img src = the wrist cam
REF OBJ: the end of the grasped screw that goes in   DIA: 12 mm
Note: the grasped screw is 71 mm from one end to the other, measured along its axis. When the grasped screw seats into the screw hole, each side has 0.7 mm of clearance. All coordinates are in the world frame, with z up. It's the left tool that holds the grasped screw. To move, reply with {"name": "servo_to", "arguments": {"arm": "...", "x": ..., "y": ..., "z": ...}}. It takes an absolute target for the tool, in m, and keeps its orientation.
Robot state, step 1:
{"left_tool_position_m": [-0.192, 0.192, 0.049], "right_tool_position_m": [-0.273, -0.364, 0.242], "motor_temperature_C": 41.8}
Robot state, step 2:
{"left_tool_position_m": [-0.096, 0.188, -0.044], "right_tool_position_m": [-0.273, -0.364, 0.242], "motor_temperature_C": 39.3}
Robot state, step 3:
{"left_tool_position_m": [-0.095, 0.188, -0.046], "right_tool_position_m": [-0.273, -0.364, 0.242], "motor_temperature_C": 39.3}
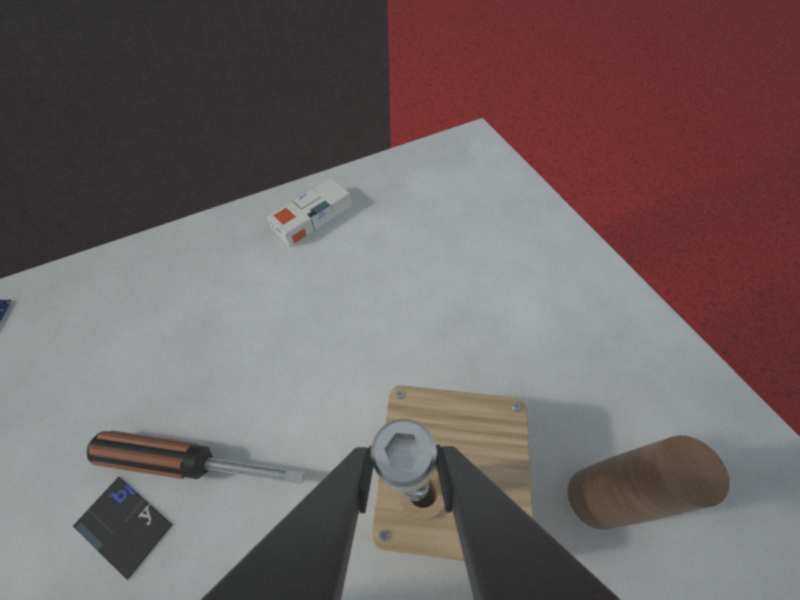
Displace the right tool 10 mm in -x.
{"name": "servo_to", "arguments": {"arm": "right", "x": -0.283, "y": -0.364, "z": 0.242}}
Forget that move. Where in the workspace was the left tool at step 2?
[-0.096, 0.188, -0.044]
